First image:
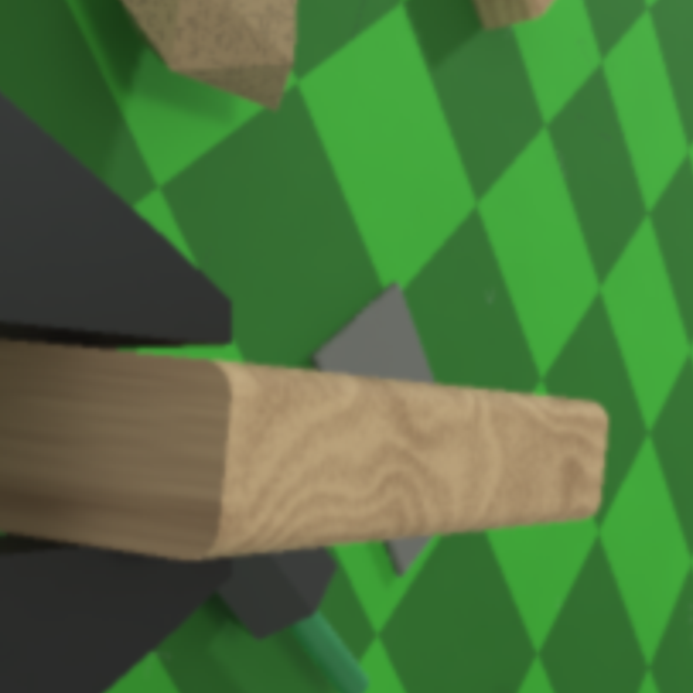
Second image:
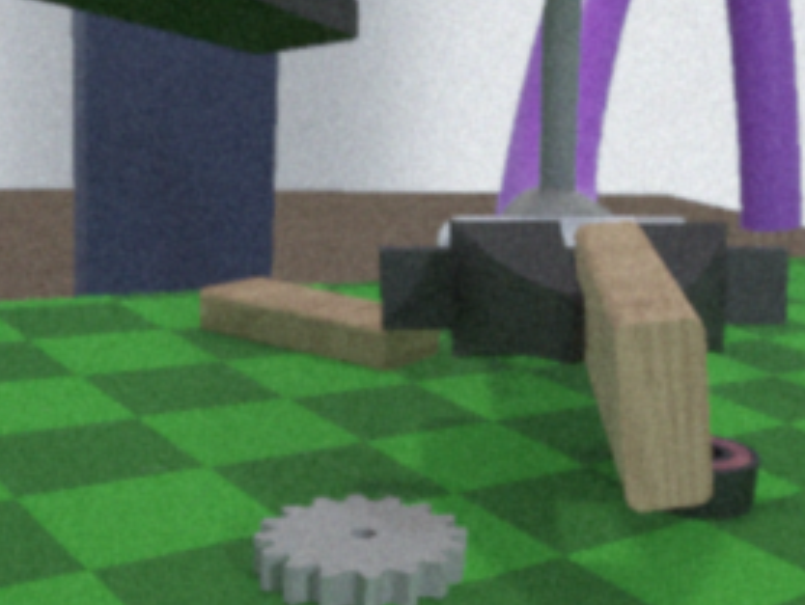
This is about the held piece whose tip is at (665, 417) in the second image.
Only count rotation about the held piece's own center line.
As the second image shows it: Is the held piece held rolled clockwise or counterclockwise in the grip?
Counterclockwise

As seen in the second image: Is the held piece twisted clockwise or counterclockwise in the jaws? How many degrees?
Counterclockwise, 6 degrees
